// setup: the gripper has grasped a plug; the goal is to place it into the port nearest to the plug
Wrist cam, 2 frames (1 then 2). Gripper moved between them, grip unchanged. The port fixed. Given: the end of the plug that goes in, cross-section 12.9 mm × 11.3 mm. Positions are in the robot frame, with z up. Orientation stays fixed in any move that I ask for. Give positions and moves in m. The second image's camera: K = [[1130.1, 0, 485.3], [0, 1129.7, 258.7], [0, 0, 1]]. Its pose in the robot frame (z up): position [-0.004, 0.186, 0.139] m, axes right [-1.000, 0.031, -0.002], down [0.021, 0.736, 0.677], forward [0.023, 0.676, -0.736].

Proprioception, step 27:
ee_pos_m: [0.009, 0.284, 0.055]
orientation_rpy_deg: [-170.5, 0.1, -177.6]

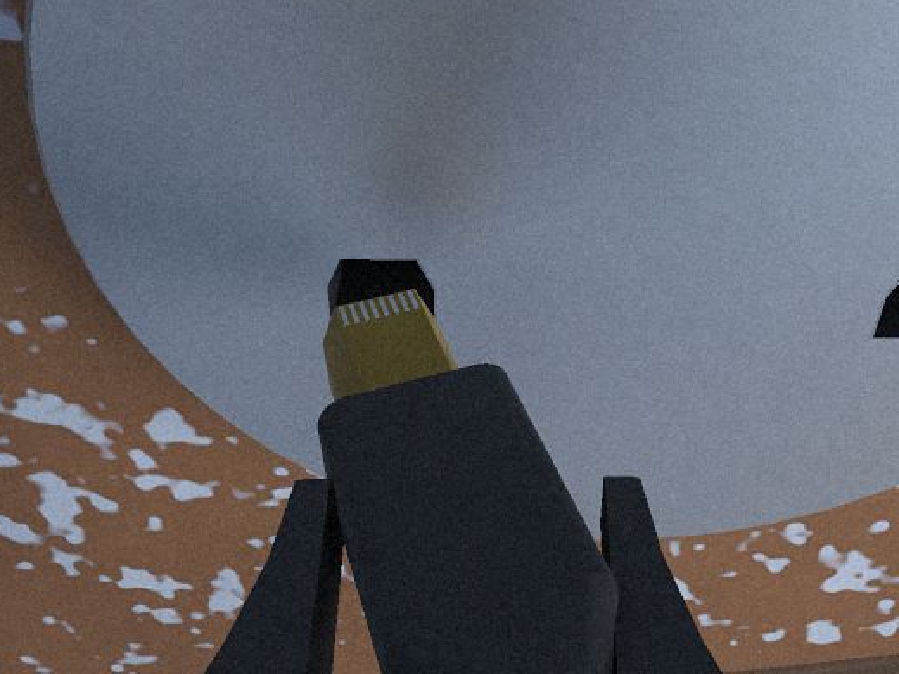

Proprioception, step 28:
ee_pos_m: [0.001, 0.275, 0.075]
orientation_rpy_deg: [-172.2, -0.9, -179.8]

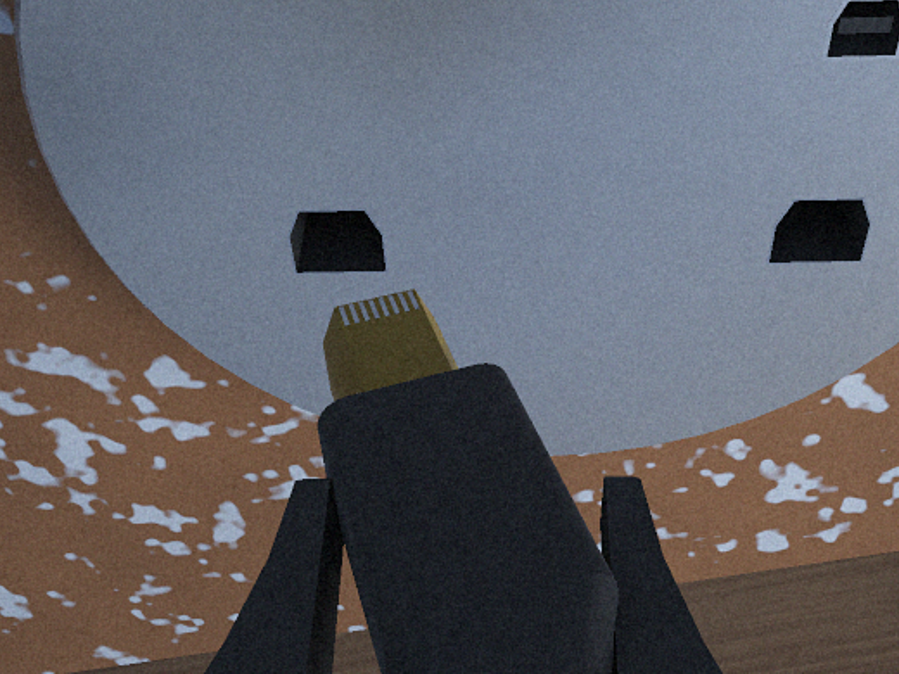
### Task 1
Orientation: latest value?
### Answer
[-172.2, -0.9, -179.8]

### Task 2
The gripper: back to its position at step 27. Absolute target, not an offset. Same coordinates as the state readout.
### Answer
[0.009, 0.284, 0.055]
